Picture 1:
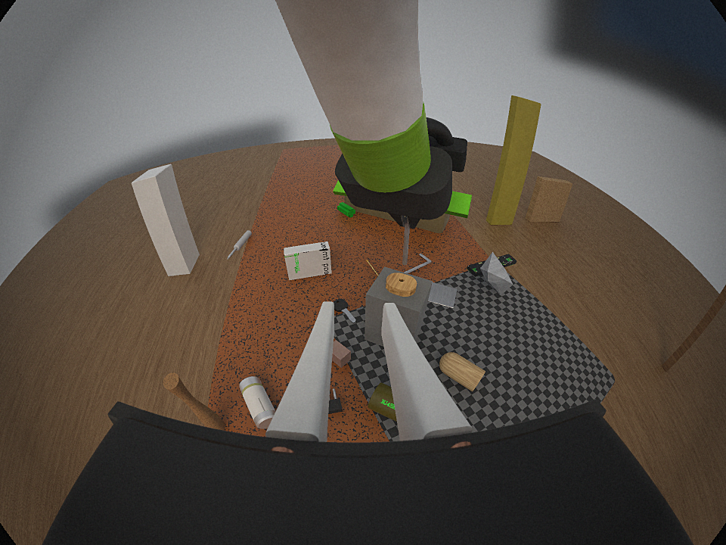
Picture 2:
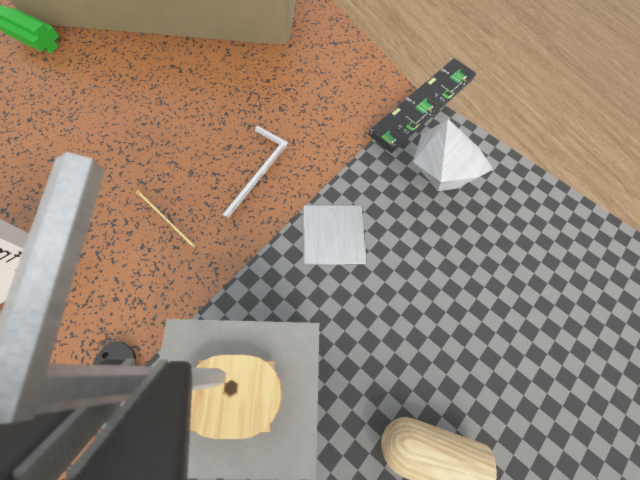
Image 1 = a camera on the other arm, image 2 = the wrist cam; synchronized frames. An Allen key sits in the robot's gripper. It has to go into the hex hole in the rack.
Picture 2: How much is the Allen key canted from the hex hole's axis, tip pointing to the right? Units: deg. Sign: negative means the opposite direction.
2.7
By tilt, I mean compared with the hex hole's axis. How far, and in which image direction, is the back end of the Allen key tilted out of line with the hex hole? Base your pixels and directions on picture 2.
2.7° to the left
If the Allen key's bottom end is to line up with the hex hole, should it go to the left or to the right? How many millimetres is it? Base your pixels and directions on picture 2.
0.0 mm
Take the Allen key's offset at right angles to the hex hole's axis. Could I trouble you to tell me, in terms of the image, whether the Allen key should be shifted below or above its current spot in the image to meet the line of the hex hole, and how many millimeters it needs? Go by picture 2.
Below, 3.8 mm
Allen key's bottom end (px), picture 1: [404, 264]
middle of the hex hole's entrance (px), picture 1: [401, 279]
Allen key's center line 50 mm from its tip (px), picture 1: [407, 225]
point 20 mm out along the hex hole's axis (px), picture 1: [403, 266]
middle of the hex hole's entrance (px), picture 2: [230, 387]
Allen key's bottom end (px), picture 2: [218, 377]
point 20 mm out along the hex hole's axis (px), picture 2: [217, 390]
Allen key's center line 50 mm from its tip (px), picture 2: [143, 382]
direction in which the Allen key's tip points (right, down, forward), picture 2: [0.00, 0.36, 0.93]
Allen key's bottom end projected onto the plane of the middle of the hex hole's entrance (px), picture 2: [231, 376]
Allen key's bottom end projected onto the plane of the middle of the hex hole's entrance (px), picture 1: [402, 278]
